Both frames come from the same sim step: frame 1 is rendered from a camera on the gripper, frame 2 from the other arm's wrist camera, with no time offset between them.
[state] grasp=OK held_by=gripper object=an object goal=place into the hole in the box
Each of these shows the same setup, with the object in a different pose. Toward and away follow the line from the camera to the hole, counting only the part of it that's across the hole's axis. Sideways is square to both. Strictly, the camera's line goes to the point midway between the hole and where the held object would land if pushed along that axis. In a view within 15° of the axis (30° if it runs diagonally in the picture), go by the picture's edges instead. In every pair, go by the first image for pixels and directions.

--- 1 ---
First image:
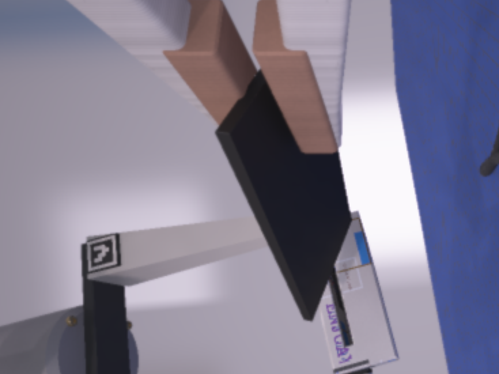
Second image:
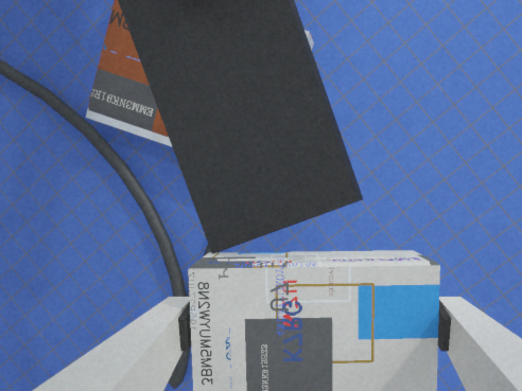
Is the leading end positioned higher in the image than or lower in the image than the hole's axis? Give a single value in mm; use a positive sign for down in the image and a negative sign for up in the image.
-7.1

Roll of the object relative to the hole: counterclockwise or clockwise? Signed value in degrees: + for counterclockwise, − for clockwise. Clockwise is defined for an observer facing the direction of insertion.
-29

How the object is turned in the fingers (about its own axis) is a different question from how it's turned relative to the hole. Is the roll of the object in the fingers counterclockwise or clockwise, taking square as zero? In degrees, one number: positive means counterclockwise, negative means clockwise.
-13

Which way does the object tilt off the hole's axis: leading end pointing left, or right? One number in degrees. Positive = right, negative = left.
1

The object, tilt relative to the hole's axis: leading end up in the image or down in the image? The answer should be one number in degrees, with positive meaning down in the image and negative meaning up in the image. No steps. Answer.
19

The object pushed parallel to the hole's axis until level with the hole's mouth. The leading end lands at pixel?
(333, 271)

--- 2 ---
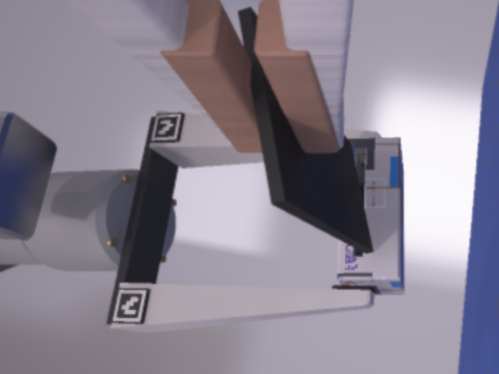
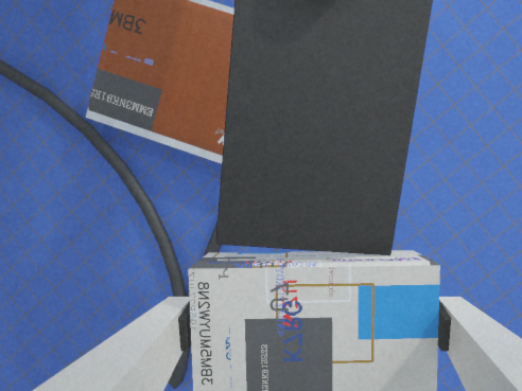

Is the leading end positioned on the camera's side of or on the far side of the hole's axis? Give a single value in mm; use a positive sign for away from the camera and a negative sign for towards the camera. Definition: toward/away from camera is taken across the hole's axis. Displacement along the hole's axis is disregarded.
0.2

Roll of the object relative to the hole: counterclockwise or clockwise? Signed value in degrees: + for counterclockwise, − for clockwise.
12

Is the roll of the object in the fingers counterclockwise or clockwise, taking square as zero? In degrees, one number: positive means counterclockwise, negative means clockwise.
13

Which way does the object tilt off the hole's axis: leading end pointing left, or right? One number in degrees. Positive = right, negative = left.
8

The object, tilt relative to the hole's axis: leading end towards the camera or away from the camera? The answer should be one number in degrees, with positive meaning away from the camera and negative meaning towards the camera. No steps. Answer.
5

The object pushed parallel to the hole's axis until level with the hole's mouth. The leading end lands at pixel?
(359, 200)

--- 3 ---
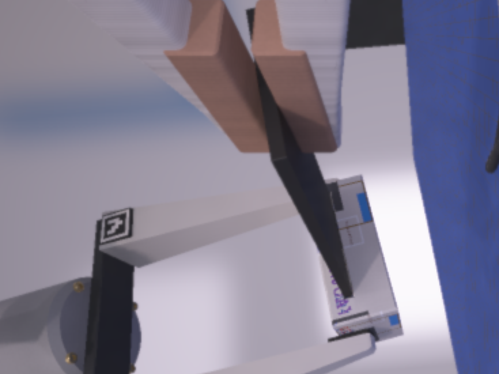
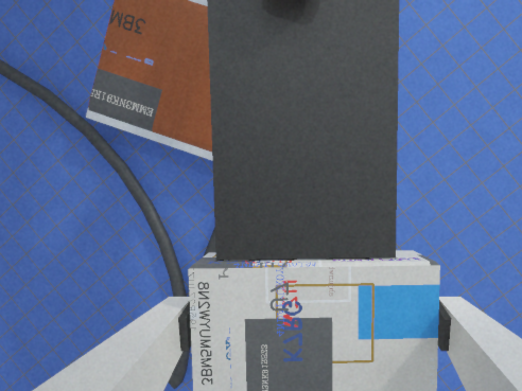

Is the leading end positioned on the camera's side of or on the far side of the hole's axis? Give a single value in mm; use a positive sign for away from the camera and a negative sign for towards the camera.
0.2

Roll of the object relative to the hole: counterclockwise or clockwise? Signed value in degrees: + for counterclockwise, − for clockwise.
0

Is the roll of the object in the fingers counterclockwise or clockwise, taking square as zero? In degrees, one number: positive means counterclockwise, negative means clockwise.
15

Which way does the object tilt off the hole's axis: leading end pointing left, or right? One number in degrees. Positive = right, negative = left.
0

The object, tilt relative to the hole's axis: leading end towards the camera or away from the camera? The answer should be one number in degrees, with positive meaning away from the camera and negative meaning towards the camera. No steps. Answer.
0

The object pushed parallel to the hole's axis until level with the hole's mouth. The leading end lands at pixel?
(336, 242)

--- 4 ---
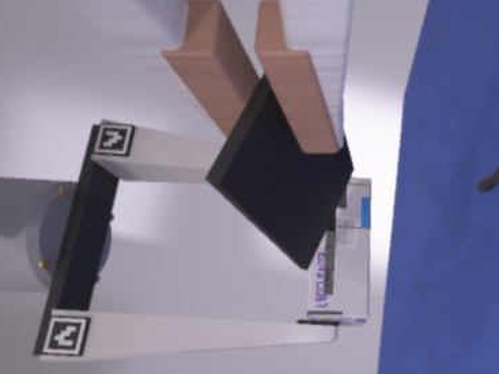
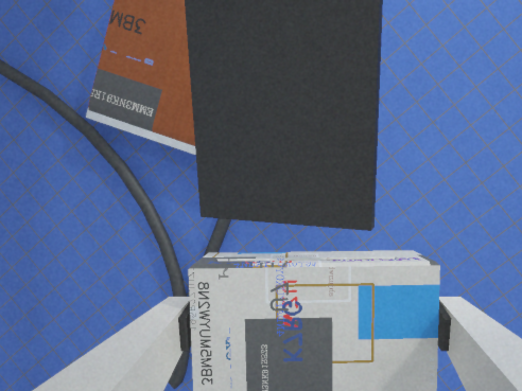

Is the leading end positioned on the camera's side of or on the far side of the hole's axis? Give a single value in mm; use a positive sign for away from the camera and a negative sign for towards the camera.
6.7

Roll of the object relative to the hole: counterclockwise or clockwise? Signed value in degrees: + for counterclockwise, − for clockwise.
-22

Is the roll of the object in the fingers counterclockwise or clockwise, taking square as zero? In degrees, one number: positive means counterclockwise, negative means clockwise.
-22

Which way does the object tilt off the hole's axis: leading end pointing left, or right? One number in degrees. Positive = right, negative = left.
10

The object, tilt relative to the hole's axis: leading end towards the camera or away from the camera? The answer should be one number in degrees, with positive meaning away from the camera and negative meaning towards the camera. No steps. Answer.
0

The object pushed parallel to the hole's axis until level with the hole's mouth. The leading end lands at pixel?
(328, 224)

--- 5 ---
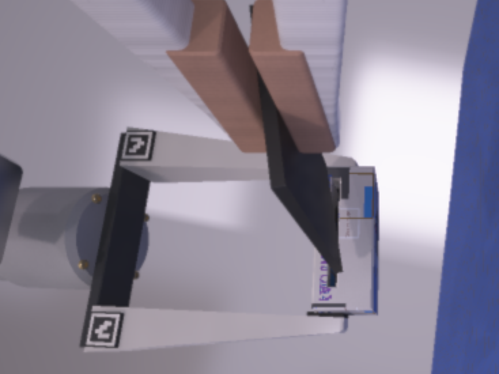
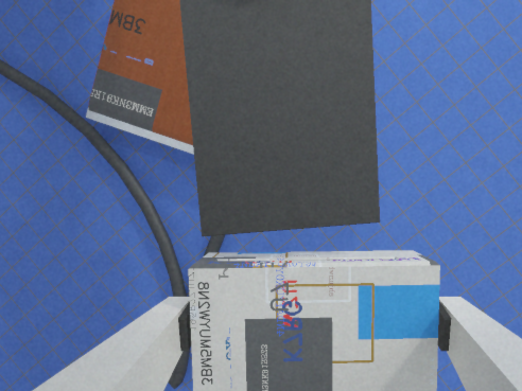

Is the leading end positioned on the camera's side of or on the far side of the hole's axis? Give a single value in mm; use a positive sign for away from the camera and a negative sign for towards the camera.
3.5

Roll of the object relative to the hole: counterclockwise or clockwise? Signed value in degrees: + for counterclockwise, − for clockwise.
11

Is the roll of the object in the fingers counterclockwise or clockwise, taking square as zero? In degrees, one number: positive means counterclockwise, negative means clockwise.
11

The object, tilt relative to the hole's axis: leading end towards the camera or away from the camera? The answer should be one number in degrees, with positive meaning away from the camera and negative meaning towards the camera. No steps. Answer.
-3

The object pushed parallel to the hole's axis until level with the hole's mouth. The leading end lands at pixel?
(333, 222)
